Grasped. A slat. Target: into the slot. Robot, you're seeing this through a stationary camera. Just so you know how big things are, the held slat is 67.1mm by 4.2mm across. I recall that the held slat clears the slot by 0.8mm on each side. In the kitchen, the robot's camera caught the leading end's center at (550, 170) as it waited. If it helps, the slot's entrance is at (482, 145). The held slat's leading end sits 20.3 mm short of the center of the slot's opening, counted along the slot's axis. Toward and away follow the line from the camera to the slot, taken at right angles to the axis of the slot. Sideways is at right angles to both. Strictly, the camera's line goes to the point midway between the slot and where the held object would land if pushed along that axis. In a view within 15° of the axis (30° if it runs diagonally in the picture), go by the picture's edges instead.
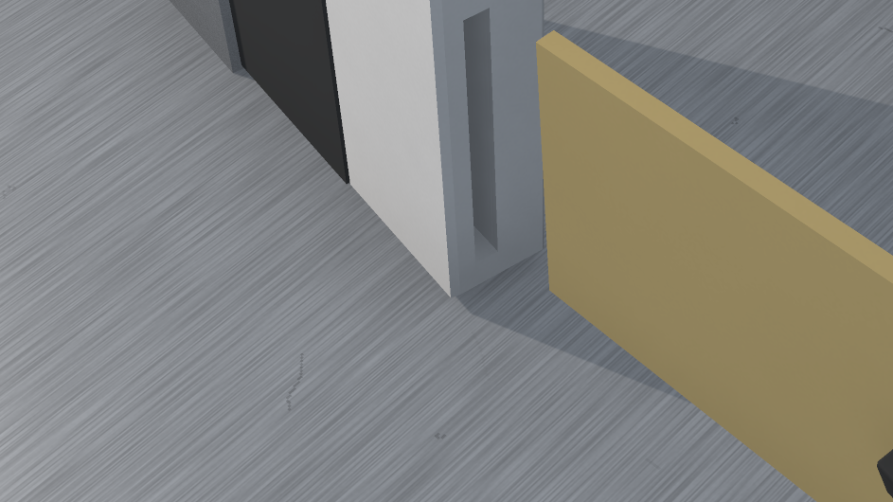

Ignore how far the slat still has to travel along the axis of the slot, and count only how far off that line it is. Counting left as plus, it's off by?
-6.0 mm

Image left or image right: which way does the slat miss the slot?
Image right

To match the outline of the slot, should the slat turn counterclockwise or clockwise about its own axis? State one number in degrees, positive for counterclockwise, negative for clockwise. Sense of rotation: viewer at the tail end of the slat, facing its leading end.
-1

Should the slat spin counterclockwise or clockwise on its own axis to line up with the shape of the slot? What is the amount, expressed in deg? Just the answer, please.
1° clockwise

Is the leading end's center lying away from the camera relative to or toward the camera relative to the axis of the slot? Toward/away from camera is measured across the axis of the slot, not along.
Toward

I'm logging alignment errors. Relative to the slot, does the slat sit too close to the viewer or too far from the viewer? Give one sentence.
It sits too close to the viewer.

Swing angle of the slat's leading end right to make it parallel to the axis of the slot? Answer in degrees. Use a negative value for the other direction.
7

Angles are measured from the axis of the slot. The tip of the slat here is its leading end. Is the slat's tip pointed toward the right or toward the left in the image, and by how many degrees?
Toward the left, 7°
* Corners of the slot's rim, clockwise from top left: (463, 20), (489, 7), (497, 251), (475, 263)
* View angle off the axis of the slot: 54°
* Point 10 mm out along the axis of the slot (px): (511, 175)
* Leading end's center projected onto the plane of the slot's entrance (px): (488, 108)
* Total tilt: 8°
